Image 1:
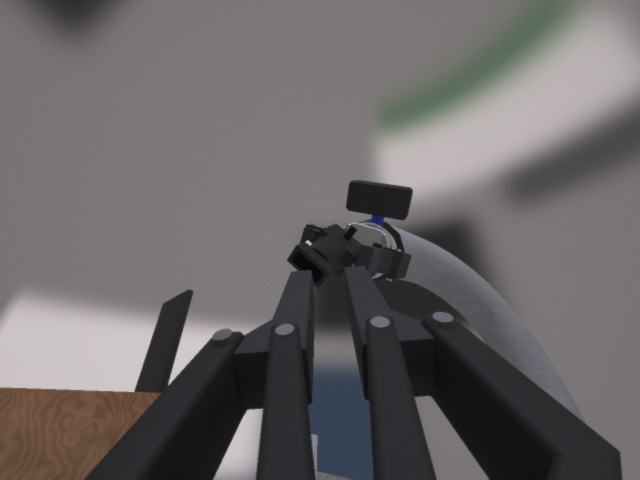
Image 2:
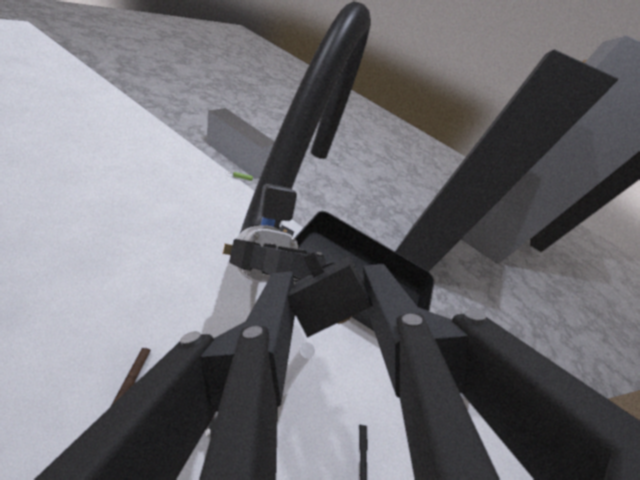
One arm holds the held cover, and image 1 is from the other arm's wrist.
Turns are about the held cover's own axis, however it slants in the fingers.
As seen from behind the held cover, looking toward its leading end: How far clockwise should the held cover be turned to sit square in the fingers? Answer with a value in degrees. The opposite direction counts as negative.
22.7
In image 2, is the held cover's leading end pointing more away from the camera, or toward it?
away
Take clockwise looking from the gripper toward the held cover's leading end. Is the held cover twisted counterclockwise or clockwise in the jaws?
counterclockwise
